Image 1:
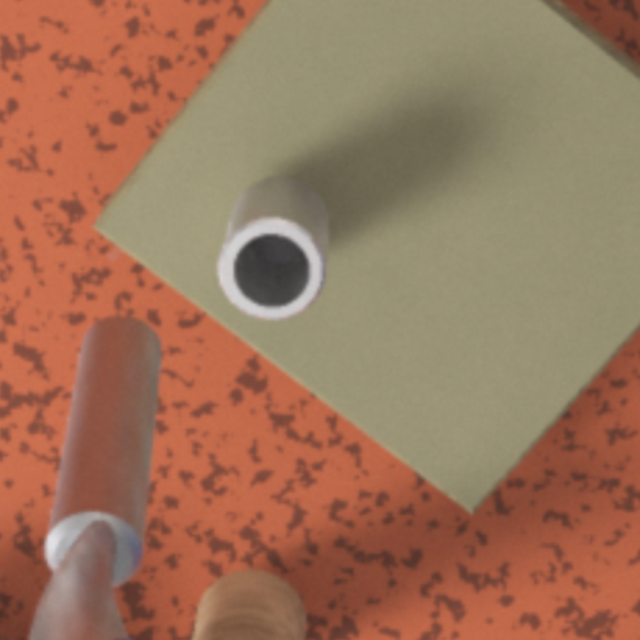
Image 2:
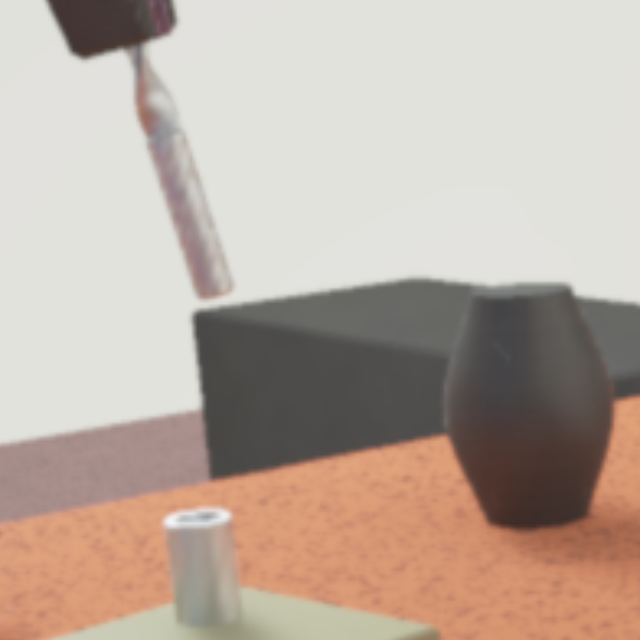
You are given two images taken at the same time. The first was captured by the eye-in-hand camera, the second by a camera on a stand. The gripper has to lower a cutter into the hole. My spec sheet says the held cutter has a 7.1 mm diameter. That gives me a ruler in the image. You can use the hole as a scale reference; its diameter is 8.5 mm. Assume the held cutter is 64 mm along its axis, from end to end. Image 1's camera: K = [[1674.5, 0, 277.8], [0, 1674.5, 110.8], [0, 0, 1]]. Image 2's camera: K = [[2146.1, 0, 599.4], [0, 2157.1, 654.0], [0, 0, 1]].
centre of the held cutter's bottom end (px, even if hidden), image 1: [122, 345]
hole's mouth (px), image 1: [271, 270]
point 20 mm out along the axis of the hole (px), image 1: [260, 334]
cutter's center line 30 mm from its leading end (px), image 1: [91, 568]
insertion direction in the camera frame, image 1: [0.05, -0.22, 0.97]
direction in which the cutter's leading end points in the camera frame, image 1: [-0.01, -0.41, 0.91]
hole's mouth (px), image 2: [197, 517]
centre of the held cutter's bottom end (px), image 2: [216, 295]
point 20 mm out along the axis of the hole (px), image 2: [184, 404]
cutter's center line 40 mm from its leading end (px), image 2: [142, 67]
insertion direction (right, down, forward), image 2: [0.06, 0.95, 0.29]
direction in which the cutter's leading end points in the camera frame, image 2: [0.26, 0.91, 0.33]
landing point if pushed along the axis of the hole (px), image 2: [240, 501]
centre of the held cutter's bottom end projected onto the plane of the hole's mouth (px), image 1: [170, 225]
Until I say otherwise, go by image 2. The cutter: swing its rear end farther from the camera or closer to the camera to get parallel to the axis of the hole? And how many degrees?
farther, 1 degree
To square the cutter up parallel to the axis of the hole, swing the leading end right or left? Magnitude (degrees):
left, 12 degrees
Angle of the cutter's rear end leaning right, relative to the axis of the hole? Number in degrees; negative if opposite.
-12
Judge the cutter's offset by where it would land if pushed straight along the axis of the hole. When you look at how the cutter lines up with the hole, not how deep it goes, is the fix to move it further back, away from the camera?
No
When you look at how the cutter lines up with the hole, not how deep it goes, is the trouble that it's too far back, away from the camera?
Yes
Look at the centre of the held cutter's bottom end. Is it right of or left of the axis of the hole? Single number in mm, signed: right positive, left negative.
7.8
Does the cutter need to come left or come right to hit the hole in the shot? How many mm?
Left, 7.8 mm
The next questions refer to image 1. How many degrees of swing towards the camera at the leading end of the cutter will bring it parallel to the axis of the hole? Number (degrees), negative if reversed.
-10
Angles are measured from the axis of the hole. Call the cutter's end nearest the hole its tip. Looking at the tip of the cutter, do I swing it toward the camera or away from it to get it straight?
Away
